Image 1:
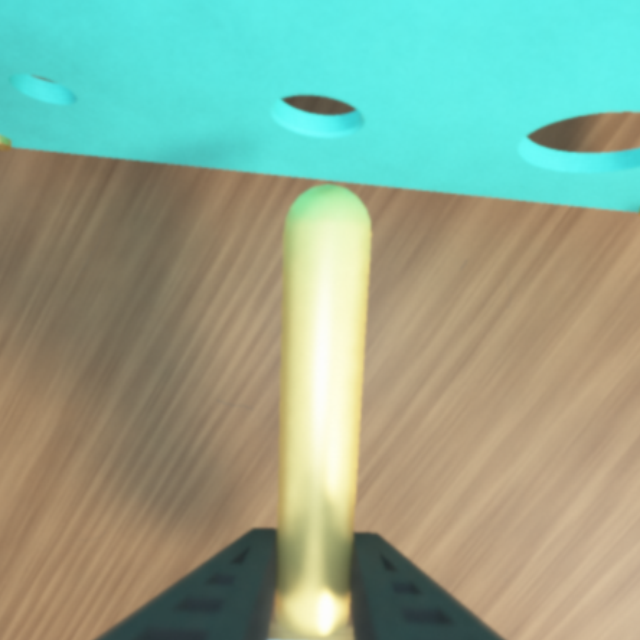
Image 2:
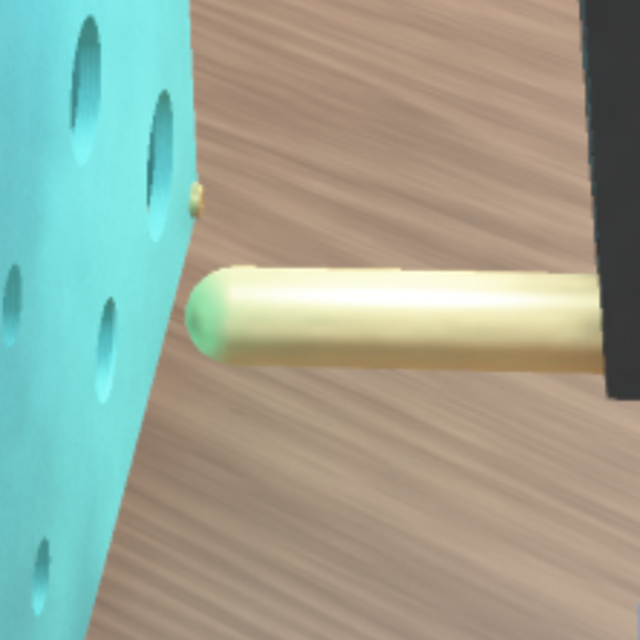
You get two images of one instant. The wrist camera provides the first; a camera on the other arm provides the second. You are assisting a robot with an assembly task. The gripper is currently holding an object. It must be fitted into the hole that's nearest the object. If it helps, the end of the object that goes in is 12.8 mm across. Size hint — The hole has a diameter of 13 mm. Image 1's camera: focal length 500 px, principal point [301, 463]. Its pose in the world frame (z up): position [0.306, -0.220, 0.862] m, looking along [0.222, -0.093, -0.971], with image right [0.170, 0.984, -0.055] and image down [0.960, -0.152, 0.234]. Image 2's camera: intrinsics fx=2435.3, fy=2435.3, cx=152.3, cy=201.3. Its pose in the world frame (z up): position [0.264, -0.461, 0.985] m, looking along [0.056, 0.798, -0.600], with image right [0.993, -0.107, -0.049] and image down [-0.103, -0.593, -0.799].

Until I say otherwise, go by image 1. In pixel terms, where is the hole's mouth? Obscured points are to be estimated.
[317, 117]
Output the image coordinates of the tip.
[329, 187]
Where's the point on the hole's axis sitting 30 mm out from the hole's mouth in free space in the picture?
[295, 327]
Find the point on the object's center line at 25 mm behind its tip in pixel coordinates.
[321, 364]
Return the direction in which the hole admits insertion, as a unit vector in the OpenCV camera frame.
[0.11, -0.96, -0.24]
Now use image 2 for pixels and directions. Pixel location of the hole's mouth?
[106, 350]
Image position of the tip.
[186, 315]
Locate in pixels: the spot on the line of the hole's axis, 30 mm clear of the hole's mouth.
[334, 367]
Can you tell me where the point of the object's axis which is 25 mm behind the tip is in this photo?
[379, 319]
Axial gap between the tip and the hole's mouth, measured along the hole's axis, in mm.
10.3 mm
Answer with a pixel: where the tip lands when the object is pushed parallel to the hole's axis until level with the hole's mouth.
[109, 309]
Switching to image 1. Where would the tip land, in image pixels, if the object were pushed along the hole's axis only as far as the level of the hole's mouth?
[338, 105]
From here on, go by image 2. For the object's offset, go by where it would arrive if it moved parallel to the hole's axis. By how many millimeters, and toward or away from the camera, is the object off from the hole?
0.6 mm toward the camera.
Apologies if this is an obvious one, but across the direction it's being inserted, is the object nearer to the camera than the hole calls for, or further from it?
nearer
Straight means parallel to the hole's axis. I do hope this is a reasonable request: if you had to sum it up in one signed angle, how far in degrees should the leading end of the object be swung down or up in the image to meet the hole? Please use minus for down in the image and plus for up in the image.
+3.0°
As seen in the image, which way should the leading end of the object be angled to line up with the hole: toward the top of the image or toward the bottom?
top
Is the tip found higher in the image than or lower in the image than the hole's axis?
higher
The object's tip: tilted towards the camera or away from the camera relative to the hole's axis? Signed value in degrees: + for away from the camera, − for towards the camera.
-3.4
